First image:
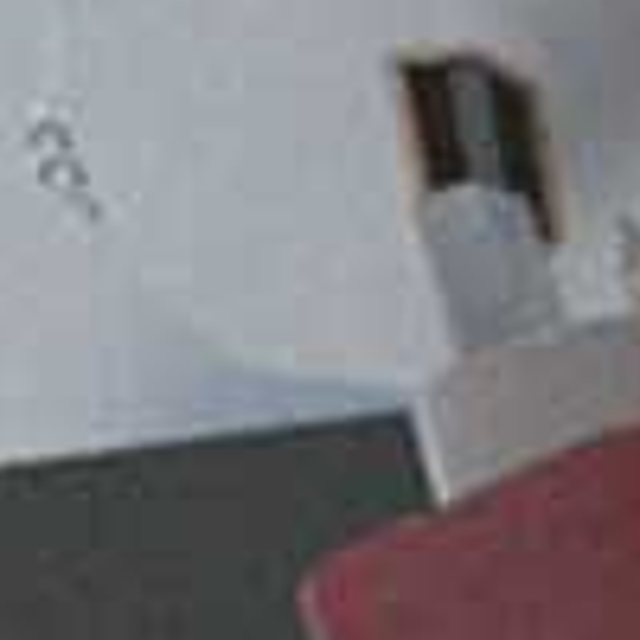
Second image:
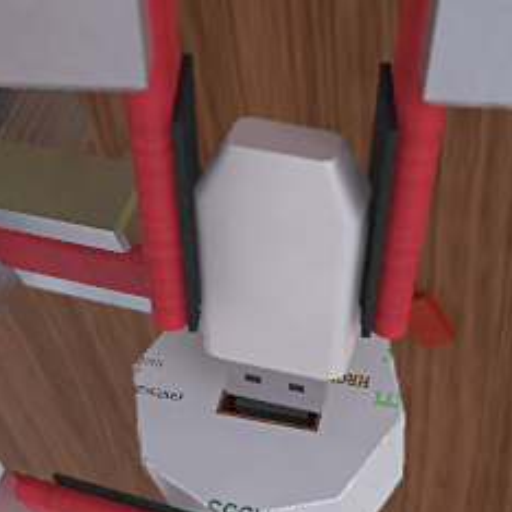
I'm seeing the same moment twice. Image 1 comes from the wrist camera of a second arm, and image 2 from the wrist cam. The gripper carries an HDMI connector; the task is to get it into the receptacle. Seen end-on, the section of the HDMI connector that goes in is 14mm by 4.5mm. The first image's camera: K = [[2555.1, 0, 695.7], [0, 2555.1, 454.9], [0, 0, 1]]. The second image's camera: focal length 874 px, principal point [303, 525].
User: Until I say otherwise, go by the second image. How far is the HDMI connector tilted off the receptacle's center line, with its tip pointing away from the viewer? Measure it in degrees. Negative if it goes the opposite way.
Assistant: -13
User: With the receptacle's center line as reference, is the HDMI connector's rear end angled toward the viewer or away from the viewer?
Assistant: Away
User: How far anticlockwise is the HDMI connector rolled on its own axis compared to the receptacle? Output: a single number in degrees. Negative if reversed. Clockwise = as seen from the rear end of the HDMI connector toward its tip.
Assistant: 0
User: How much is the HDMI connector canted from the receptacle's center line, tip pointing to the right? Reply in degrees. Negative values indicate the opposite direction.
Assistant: -11
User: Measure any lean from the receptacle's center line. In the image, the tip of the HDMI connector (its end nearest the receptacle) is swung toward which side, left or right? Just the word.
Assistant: left
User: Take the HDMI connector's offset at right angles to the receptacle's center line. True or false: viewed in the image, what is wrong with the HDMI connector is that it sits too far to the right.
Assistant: True
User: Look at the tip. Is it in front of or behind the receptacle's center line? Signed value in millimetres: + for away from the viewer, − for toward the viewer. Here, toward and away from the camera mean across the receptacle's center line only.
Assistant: -0.9
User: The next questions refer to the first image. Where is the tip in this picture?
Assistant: [483, 277]
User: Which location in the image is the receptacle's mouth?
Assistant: [482, 171]
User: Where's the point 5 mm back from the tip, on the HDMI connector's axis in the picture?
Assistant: [519, 374]
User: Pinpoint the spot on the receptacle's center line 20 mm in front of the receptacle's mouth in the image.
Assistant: [478, 587]
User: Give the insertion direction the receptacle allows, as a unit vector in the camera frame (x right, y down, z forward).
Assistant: [-0.04, -0.84, 0.53]
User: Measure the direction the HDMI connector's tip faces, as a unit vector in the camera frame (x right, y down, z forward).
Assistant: [-0.33, -0.82, 0.46]
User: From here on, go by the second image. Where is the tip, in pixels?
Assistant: [278, 393]
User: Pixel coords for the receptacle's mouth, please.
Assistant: [270, 404]
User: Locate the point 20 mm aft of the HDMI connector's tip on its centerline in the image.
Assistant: [281, 281]
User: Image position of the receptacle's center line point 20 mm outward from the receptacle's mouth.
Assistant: [250, 330]
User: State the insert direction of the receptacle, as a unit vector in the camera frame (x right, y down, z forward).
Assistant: [0.09, 0.34, 0.94]
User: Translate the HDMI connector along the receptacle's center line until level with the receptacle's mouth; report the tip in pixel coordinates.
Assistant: [281, 407]
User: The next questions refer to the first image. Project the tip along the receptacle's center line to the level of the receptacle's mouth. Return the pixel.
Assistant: [484, 196]
